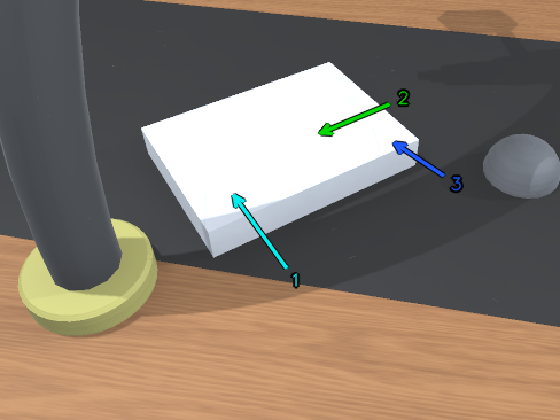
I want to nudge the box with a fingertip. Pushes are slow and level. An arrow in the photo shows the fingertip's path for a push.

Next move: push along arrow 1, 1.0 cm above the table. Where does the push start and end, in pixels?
From (286, 267) to (234, 196)

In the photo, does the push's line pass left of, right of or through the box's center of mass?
Left of it

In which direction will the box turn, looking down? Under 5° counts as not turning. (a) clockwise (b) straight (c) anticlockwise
a
